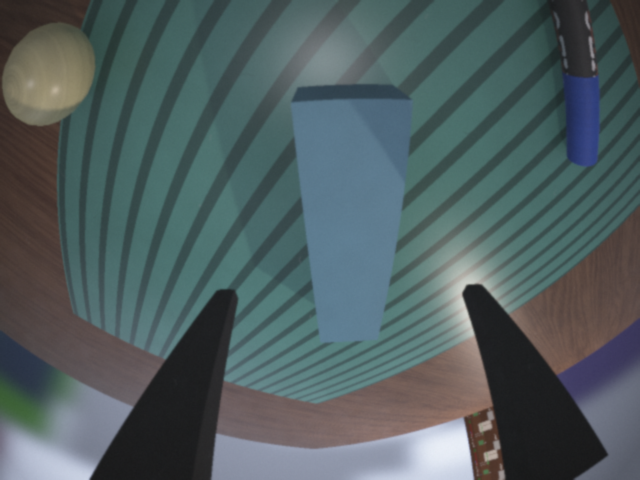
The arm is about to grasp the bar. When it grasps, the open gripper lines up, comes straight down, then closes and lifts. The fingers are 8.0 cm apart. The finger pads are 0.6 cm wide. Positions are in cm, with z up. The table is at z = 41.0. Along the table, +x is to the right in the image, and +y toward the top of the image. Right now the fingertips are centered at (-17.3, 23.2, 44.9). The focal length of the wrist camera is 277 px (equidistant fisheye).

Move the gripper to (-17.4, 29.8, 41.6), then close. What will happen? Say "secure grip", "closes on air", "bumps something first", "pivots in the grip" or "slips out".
closes on air

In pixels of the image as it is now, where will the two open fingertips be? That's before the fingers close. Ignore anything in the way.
(224, 68) and (475, 75)
